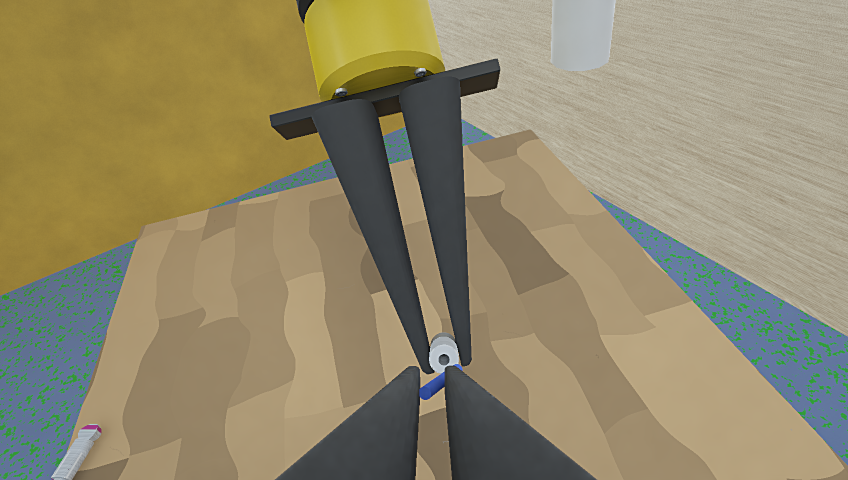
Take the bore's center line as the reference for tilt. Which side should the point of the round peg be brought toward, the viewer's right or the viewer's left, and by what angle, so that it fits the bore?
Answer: The viewer's left, 20°
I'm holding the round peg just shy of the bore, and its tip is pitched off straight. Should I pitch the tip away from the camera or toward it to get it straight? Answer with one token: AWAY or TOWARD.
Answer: TOWARD
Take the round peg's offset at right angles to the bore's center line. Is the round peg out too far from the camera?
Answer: Yes
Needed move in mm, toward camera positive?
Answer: 1.9 mm
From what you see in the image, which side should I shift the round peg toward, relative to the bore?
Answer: The left
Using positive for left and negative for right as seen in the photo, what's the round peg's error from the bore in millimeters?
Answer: -4.6 mm
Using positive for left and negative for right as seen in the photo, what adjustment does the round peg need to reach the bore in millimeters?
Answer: +4.6 mm
